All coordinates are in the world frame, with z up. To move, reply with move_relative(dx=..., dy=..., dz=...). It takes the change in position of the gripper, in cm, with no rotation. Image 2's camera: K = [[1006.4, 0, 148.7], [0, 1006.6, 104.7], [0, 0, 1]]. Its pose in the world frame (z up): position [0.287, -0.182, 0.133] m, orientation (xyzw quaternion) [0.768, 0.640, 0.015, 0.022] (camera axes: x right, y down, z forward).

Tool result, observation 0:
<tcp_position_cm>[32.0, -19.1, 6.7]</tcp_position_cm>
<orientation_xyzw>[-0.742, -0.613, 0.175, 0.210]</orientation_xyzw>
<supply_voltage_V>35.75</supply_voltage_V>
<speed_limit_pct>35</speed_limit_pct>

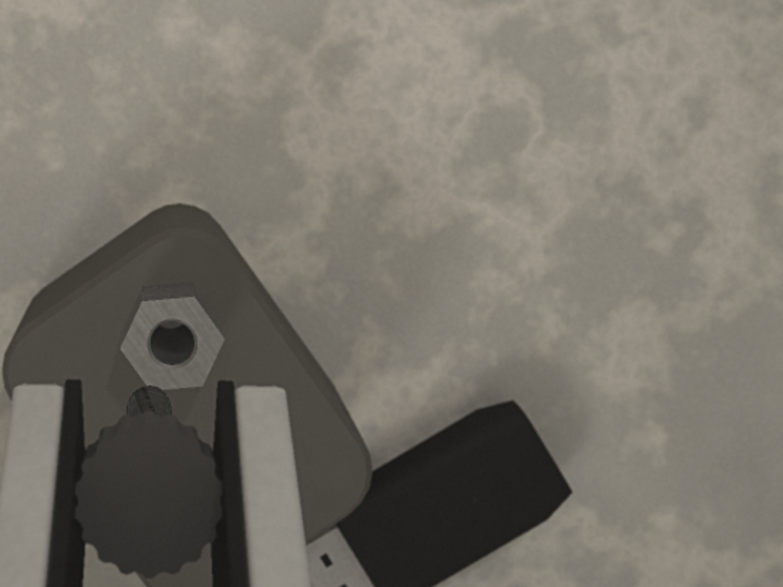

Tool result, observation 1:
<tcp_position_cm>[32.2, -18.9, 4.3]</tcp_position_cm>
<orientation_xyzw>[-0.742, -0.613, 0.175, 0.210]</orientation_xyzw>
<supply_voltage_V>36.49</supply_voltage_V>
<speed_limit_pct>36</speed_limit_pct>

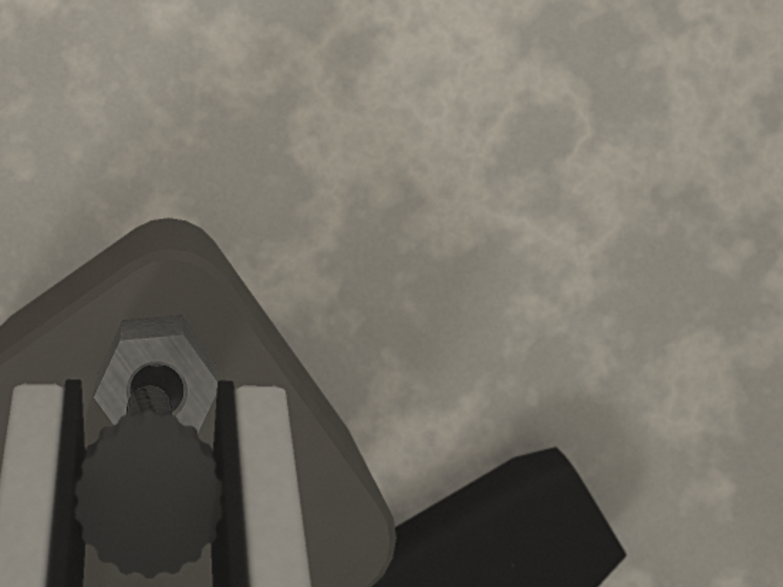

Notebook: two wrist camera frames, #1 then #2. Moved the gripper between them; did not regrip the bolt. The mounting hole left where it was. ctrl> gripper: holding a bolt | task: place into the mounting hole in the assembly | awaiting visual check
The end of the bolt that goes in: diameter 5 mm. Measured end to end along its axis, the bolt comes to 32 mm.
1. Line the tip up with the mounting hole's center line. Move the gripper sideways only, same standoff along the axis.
move_relative(dx=0.0, dy=0.1, dz=0.0)
